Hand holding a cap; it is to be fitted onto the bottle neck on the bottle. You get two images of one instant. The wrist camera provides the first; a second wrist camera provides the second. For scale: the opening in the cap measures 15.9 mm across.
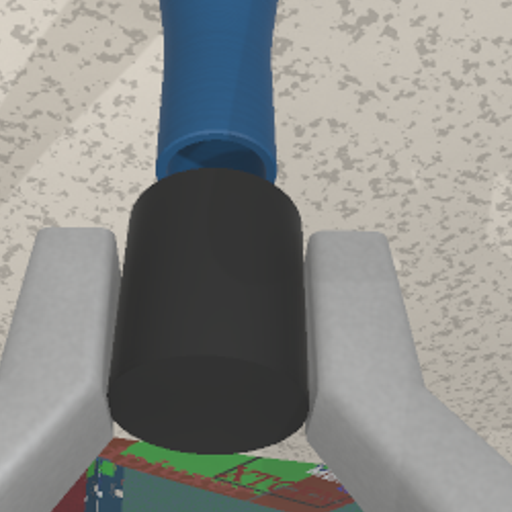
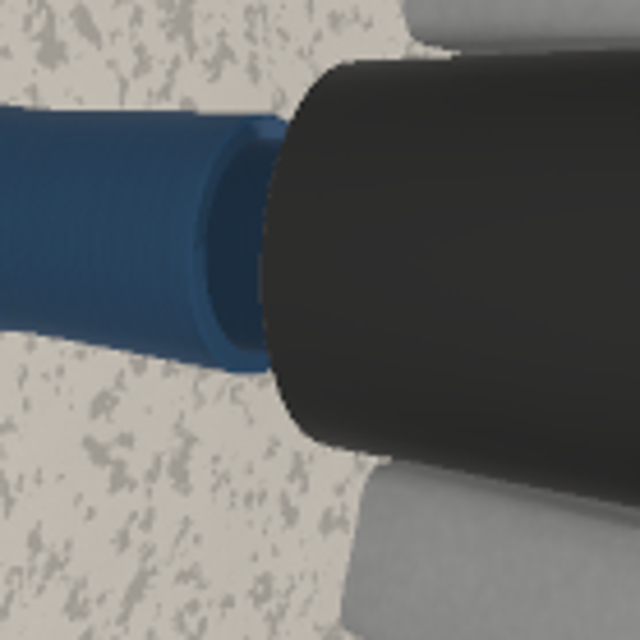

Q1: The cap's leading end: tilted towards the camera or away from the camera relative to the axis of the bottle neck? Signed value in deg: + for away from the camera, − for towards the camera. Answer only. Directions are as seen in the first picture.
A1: +3
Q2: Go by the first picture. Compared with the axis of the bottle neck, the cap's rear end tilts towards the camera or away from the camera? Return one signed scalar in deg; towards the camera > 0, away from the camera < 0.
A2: +3
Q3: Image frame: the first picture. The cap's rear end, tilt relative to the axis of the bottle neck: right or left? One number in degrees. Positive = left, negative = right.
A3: +1
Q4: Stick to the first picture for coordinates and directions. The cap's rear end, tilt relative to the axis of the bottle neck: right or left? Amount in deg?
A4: 1 degree left
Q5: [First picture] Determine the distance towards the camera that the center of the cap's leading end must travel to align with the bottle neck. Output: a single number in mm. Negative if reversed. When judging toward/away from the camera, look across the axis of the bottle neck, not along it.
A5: +1
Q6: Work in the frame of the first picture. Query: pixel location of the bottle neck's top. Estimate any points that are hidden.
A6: (216, 174)
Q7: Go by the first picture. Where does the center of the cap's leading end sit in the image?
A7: (215, 228)
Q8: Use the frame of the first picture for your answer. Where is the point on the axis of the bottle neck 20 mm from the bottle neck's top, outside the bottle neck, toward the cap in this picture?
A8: (214, 311)
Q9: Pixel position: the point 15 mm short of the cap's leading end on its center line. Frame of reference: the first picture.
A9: (210, 333)
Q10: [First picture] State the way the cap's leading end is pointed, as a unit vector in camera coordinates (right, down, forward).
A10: [0.02, -0.80, 0.60]
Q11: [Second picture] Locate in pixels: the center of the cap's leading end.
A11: (351, 254)
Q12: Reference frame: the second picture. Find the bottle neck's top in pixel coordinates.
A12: (265, 245)
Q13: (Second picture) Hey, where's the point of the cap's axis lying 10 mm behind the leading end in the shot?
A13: (489, 265)
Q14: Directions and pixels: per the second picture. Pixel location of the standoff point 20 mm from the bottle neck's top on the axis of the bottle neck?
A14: (521, 274)
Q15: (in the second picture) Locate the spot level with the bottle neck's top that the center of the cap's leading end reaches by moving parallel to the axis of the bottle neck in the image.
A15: (257, 244)
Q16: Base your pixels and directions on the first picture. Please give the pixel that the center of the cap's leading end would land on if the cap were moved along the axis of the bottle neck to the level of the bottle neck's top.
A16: (216, 178)
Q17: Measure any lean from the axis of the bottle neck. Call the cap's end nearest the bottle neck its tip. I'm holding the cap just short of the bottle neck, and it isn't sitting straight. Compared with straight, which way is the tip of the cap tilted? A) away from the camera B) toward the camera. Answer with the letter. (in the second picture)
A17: B
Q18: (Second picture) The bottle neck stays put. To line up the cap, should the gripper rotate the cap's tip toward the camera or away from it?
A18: Rotate the tip 3° away from the camera.
